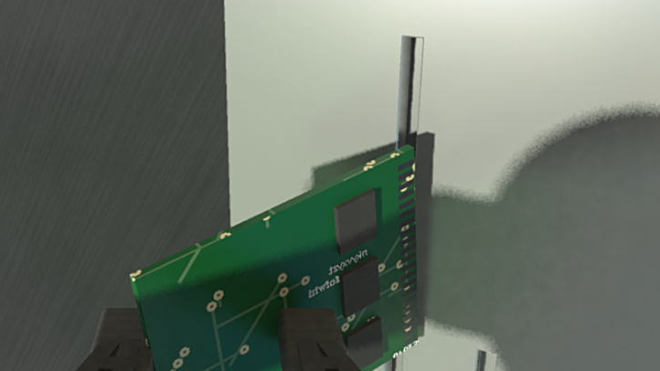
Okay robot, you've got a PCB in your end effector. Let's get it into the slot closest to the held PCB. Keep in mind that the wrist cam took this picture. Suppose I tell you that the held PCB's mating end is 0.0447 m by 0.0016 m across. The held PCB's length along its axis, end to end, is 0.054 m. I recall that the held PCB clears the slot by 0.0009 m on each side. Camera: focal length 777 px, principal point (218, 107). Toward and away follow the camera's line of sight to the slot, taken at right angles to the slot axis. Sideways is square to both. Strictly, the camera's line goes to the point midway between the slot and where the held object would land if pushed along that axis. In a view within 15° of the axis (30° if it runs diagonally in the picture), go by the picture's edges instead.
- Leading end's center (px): (414, 249)
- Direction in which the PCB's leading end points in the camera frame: [0.85, -0.34, 0.40]
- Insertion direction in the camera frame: [0.47, -0.33, 0.82]
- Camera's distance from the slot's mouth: 14.9 cm
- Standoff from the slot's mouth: 6 mm
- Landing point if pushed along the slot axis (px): (421, 235)

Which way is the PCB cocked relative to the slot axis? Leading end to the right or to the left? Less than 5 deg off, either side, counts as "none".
Right

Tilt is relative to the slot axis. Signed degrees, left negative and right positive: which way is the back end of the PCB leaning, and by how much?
-25°

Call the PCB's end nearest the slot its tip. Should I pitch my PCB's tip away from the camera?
Yes.

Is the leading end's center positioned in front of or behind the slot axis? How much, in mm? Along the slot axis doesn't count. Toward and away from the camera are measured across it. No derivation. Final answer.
Behind, 13 mm

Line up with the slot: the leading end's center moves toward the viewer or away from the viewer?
Toward
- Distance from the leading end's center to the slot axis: 16 mm
